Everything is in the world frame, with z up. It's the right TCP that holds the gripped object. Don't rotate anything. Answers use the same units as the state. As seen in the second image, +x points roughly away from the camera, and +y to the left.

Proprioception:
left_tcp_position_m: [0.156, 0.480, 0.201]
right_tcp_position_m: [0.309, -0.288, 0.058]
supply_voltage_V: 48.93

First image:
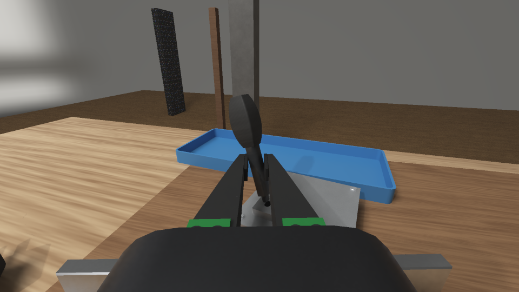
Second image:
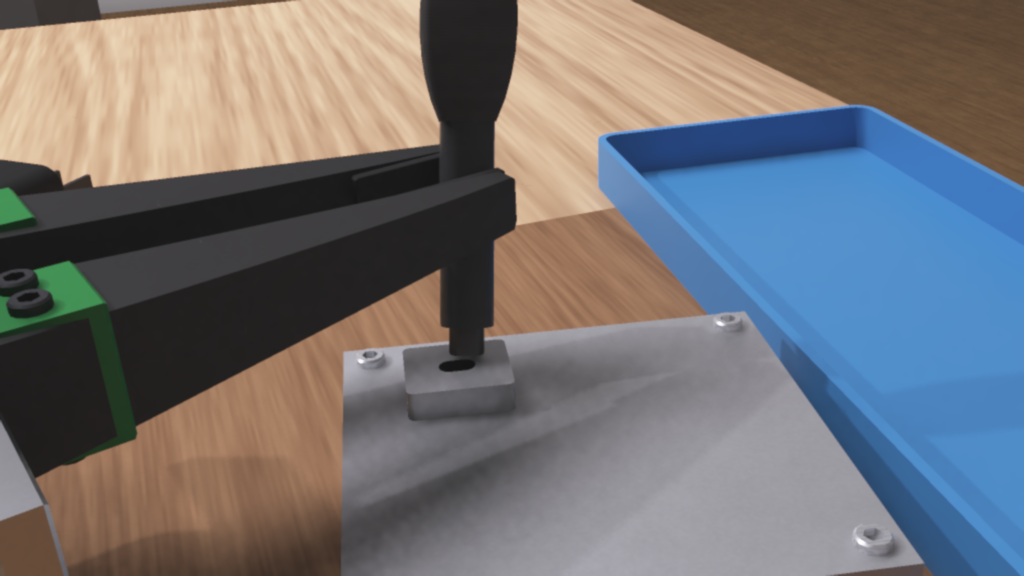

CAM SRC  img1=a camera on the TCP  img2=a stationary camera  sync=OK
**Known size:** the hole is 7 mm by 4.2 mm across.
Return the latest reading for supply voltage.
48.93 V
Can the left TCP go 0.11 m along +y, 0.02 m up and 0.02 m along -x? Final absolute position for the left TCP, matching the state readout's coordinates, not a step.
[0.136, 0.590, 0.221]
